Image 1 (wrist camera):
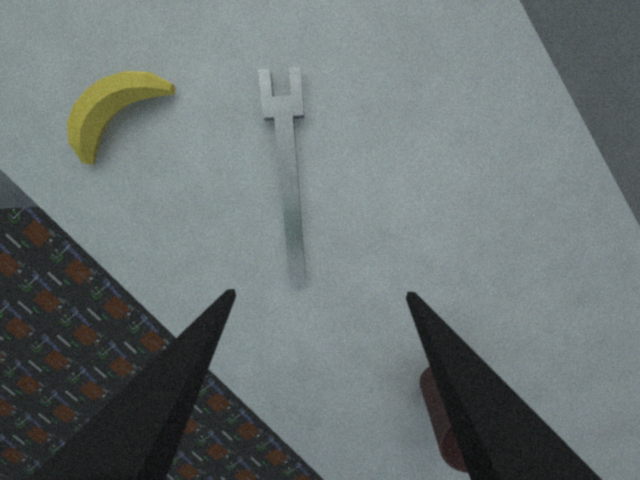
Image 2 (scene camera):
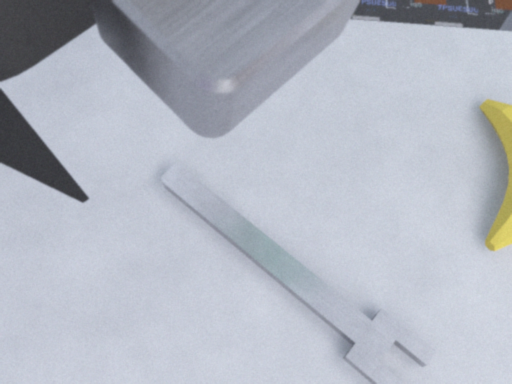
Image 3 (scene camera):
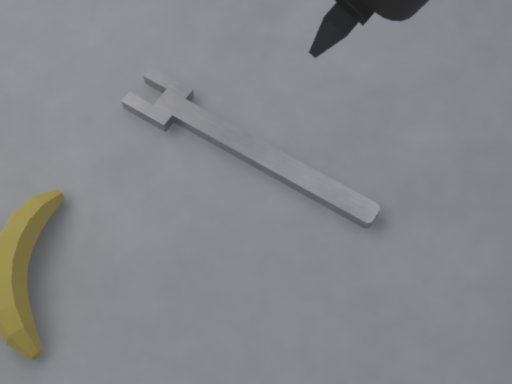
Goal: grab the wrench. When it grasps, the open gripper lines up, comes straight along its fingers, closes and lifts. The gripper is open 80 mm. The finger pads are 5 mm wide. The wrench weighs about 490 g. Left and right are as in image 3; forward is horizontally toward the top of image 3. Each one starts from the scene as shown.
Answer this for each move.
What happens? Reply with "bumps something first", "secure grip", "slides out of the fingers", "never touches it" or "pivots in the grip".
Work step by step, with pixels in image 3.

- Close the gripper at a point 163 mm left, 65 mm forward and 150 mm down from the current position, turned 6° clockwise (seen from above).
Open fingertips: [98, 100] and [166, 43]
Their height above the table: 28 mm
Way in: clear.
Between the pads: nothing. They close 46 mm to the side of it.
Answer: never touches it

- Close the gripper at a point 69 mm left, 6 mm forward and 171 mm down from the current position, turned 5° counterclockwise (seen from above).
Open fingertips: [216, 179] and [266, 109]
Their height above the table: 7 mm
Way in: clear.
The fingers overlap it by 6 mm from their tips.
Width at the pads: 19 mm
Once gripped, the pads press on it head-on.
Weight: about 490 g
Center of mass: [239, 143]
The pads can hold that.
Answer: secure grip
